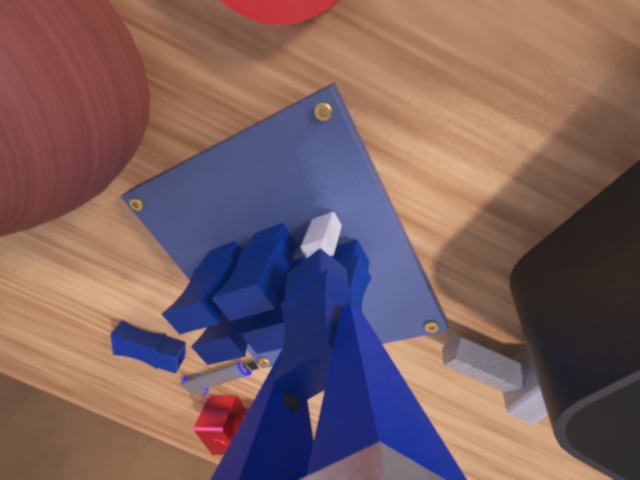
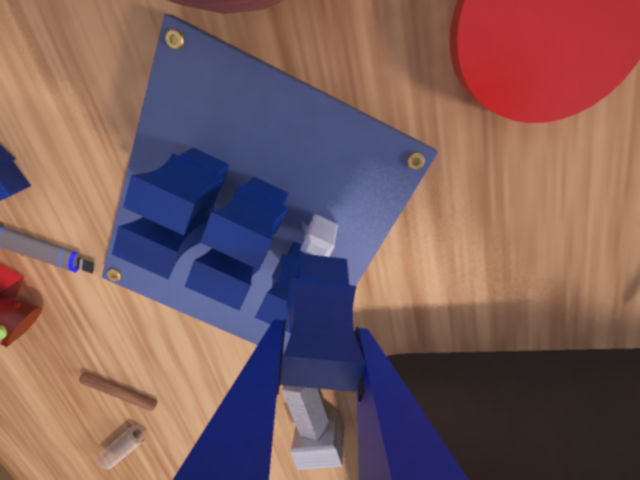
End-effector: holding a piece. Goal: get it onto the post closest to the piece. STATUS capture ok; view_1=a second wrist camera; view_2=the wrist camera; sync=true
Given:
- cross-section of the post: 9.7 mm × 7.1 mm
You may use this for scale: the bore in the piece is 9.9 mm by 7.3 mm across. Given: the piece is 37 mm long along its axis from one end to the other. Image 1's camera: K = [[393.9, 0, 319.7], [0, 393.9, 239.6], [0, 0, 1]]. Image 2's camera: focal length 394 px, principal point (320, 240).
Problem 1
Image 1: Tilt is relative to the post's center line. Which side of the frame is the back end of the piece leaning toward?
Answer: Right

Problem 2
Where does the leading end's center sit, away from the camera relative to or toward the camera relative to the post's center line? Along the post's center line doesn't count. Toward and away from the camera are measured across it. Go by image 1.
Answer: toward

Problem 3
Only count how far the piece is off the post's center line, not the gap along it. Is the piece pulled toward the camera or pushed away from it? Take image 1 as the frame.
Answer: pulled

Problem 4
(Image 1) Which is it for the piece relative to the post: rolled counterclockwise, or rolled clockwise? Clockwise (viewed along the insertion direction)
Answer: counterclockwise
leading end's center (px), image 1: (316, 271)
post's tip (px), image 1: (315, 253)
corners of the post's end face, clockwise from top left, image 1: (302, 251), (322, 244), (329, 256), (309, 262)
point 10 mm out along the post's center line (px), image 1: (309, 272)
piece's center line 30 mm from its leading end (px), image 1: (316, 350)
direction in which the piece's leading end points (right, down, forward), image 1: [0.00, -0.58, 0.82]
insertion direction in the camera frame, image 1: [0.19, -0.55, 0.81]
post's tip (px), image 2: (316, 250)
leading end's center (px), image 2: (320, 270)
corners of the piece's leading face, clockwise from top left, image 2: (299, 252), (348, 258), (340, 287), (294, 282)
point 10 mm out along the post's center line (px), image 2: (312, 265)
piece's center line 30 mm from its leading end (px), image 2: (321, 349)
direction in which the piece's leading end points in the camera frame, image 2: [0.00, -0.58, 0.82]
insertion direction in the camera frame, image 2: [0.10, -0.43, 0.90]
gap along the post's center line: 10.6 mm
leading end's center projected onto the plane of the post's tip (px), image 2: (324, 254)
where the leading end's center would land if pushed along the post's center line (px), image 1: (323, 251)
